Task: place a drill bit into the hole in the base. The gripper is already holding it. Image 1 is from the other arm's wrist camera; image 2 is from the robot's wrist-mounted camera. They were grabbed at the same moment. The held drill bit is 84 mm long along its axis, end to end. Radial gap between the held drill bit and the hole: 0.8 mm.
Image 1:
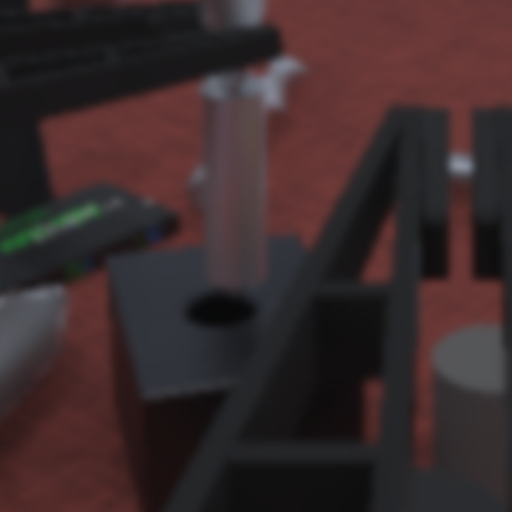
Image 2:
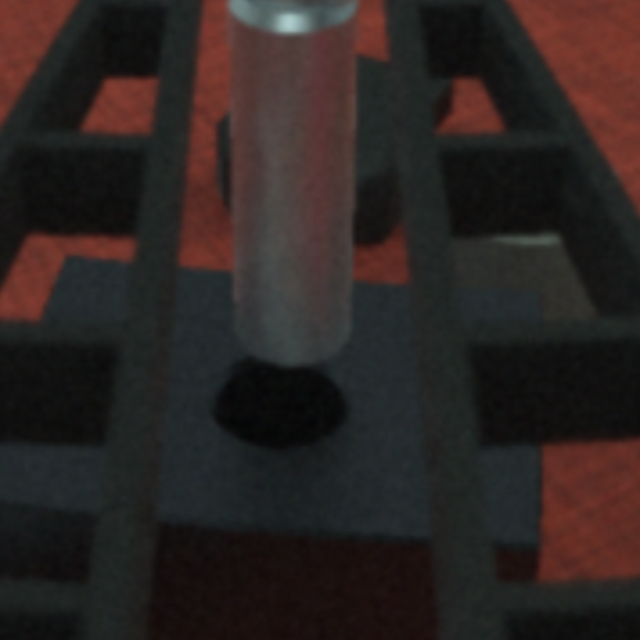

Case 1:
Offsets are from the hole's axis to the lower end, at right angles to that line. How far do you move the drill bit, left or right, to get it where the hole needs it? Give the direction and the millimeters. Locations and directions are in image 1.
2.9 mm left
